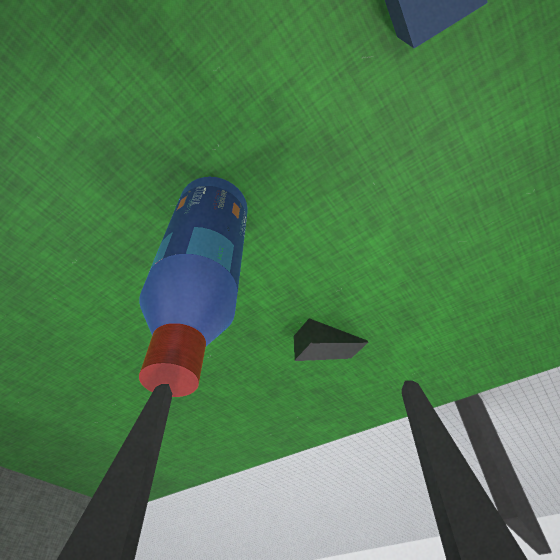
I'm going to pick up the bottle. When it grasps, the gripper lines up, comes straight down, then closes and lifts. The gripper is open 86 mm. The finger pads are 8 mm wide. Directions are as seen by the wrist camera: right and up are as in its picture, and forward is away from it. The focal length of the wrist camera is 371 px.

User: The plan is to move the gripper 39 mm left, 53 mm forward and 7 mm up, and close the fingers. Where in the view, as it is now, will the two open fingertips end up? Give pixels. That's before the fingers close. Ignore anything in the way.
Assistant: (124, 345) and (292, 343)

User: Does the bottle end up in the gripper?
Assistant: Yes
